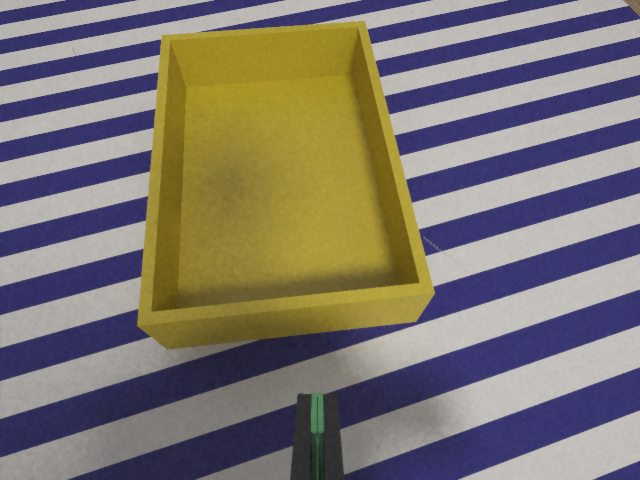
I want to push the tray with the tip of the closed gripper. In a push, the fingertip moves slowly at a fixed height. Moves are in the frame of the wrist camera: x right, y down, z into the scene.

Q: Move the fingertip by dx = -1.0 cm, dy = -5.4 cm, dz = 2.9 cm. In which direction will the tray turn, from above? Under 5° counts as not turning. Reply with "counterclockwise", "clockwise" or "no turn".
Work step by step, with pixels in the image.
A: The push goes from (317, 419) to (291, 237).
In the image, it goes mostly up.
The center of mass is at (278, 173). Projected to the push's height, it's at (276, 158).
The push's line passes through the center of mass.
Pushing up, through the center of mass, slides it with almost no turn.
Answer: no turn
